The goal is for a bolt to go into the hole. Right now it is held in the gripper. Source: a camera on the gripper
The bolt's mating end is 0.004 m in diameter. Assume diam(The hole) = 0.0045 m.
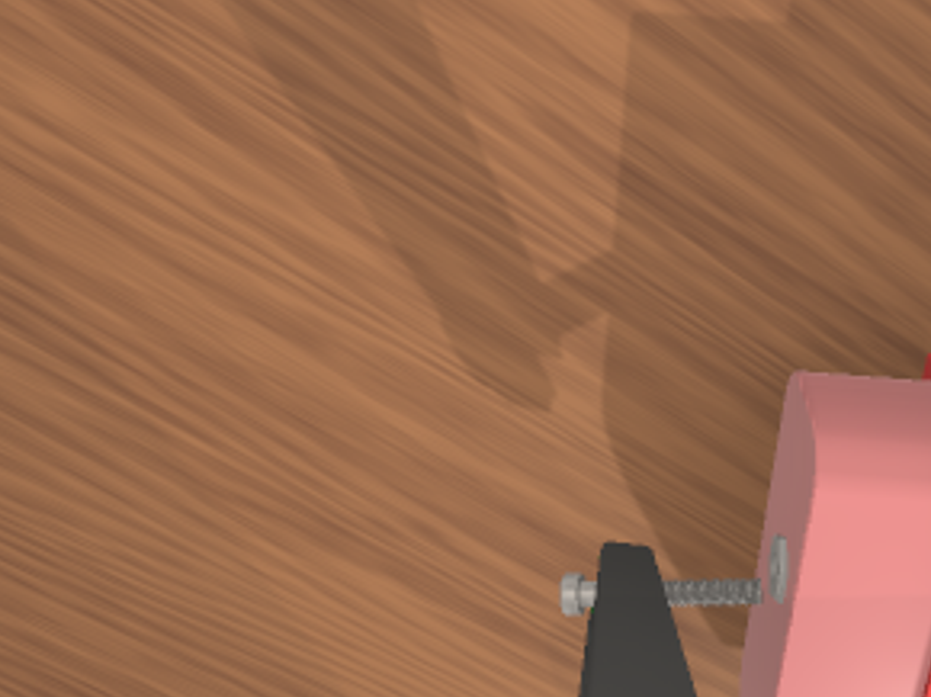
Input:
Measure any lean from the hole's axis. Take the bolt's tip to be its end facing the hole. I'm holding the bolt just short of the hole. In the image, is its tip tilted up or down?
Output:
Up
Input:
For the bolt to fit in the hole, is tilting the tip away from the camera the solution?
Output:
Yes
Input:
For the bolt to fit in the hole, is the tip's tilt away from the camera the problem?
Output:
No
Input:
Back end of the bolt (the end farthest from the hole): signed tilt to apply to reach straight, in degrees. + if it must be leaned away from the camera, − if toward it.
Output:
-15.4°
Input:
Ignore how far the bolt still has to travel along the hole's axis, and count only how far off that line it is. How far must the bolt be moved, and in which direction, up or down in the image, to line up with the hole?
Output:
3.5 mm up
